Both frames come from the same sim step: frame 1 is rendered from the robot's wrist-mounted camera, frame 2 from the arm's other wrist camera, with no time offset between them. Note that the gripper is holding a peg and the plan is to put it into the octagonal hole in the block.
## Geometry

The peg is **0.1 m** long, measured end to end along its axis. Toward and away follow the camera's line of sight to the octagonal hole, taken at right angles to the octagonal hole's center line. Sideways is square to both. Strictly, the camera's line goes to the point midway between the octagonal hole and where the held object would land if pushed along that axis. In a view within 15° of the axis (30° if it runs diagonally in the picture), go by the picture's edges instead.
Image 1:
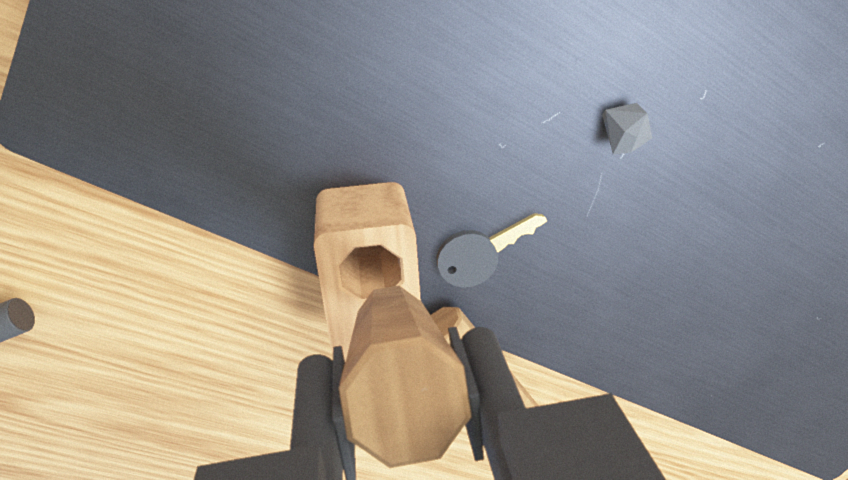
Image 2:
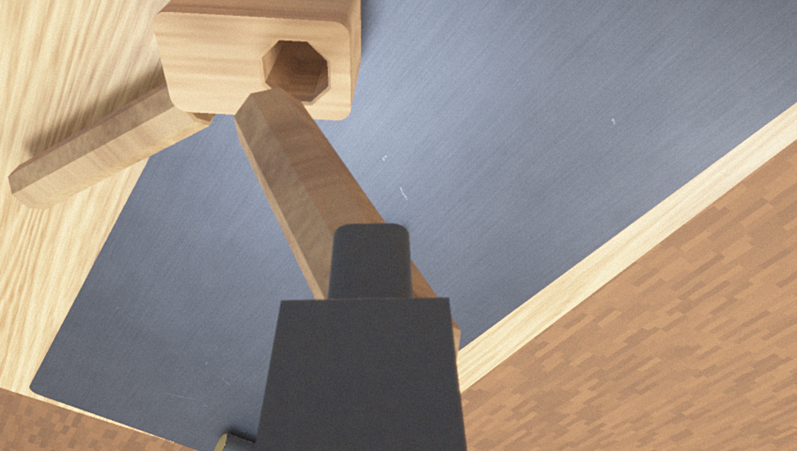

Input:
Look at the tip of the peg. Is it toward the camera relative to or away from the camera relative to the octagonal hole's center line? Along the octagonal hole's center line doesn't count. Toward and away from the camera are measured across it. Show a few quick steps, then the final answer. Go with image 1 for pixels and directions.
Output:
Image 1: tip at [391, 318], octagonal hole at [370, 274]
Image 2: tip at [269, 119], octagonal hole at [295, 73]
Let g be the gap along the axis, d the offset away from image 1's camera, and s the offset to the right in image 1
s ≈ 4.9 mm
In image 1 it looks 15.2 mm out along the axis: 0.52 g + 0.85 d - 0.02 s = 15.2
In image 2 it looks -2.2 mm across the axis (right is positive): -0.91 d + 0.42 s = -2.2
Solving: g = 21.8 mm, d = 4.7 mm
Answer: Away

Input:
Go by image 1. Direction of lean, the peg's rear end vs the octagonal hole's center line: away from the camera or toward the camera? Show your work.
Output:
If it were straight, the peg would be seen about 36° from end-on
It's seen about 8° from end-on
Its rear end leans 36 - 8 = 28° toward the camera, so its tip points away from the camera
Answer: Toward

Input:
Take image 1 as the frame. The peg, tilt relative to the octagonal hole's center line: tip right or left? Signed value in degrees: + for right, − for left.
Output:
0
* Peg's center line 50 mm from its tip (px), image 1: [396, 346]
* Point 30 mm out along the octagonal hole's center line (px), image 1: [376, 324]
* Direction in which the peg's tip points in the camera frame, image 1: [-0.08, -0.01, 1.00]
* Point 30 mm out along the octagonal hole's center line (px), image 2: [276, 119]
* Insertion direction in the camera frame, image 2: [0.04, -0.65, 0.76]
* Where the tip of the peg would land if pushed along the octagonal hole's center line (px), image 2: [282, 86]
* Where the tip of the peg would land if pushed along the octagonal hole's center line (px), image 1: [386, 283]
